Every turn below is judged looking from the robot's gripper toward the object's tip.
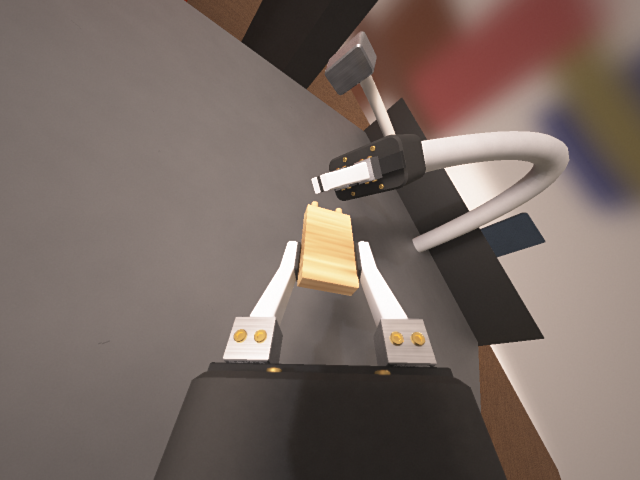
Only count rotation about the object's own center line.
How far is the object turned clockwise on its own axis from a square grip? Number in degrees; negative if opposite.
+20.0
